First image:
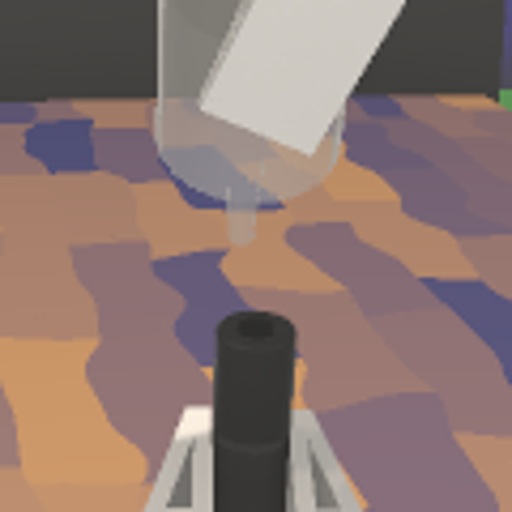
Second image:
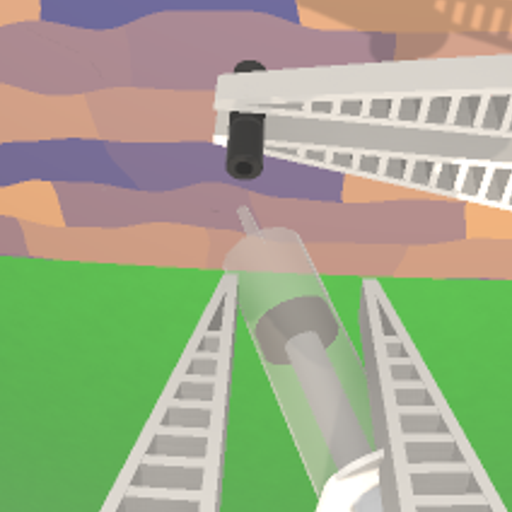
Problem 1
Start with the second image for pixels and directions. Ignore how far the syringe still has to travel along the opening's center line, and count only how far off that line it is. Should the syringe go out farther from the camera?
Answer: No

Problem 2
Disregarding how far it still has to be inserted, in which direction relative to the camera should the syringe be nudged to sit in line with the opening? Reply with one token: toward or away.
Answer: toward

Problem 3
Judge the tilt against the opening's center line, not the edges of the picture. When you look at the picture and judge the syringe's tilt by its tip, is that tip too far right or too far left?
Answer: The tip is too far left.
